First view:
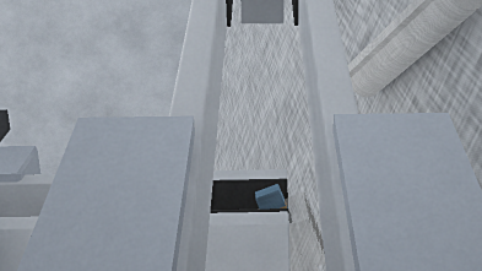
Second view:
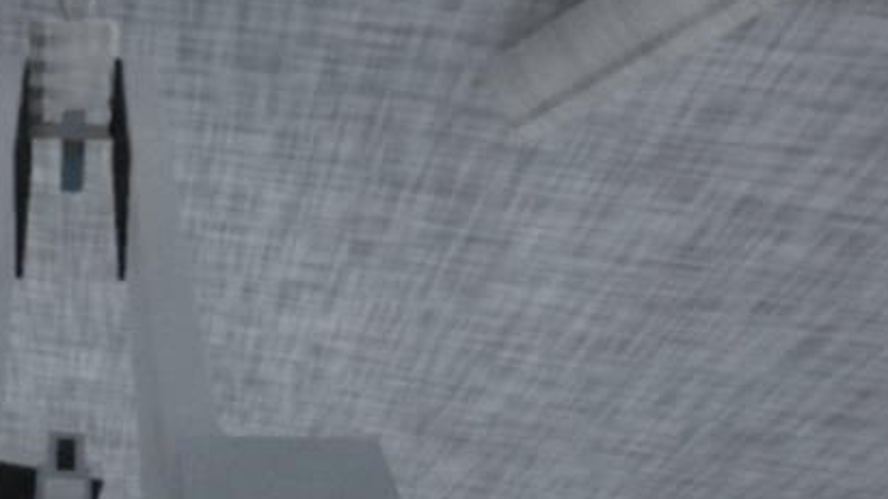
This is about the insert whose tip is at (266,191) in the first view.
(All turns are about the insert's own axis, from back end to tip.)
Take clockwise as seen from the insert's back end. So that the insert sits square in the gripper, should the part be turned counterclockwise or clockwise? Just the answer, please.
counterclockwise

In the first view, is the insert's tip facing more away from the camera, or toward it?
toward

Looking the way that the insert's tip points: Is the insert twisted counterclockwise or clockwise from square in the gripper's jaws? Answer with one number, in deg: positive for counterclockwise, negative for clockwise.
-5
